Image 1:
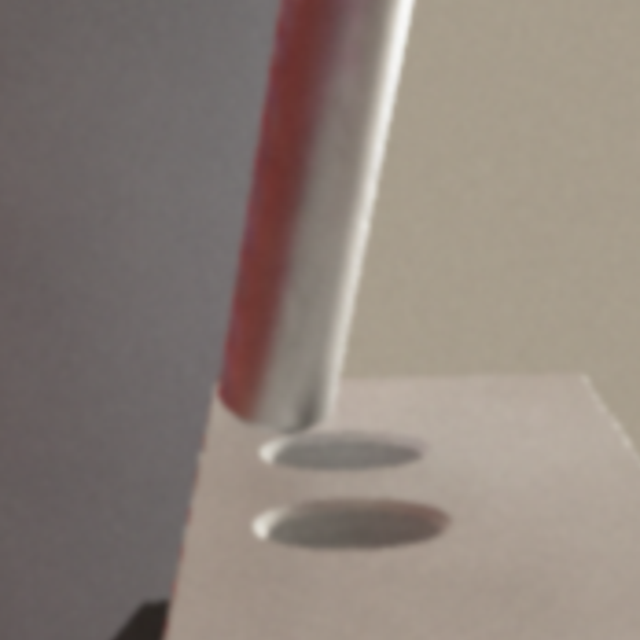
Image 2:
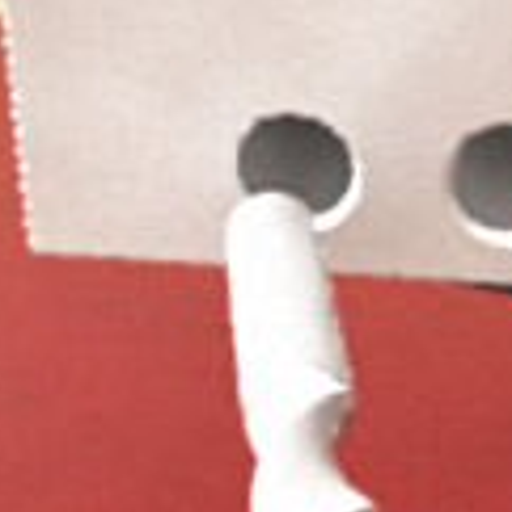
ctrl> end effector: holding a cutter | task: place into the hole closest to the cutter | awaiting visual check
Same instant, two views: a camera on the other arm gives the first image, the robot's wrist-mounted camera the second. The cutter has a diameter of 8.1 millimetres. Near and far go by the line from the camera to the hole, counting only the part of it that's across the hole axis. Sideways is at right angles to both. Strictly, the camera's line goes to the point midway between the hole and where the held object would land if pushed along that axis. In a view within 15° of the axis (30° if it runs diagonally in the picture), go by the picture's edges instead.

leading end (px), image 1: (273, 410)
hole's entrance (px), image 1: (346, 450)
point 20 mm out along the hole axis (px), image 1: (340, 160)
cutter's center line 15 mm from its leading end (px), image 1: (307, 212)
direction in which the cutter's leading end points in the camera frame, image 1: [-0.18, 0.87, 0.46]
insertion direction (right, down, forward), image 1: [0.01, 0.97, 0.23]
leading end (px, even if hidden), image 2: (273, 234)
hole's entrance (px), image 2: (293, 171)
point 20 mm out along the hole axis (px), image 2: (243, 282)
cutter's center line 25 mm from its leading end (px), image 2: (287, 330)
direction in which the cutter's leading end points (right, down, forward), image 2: [-0.07, -0.38, 0.92]
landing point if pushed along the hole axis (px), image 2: (279, 220)
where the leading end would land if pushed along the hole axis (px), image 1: (274, 446)

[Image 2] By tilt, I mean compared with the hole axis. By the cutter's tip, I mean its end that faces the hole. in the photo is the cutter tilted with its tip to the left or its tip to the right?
left

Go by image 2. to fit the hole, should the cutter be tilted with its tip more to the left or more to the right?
right

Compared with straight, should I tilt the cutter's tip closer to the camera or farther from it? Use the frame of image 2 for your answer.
Closer to the camera.

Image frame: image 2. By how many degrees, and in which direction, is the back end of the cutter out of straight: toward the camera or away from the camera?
16°, toward the camera

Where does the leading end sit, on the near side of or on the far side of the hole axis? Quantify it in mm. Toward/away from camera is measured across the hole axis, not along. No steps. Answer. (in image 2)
5.2 mm to the far side

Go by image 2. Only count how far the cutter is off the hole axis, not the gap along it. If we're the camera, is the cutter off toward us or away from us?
away from us

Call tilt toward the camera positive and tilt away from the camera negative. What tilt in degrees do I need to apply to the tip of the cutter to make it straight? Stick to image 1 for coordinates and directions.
+16°

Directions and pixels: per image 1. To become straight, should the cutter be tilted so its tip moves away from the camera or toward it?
It should be tilted so its tip moves toward the camera.
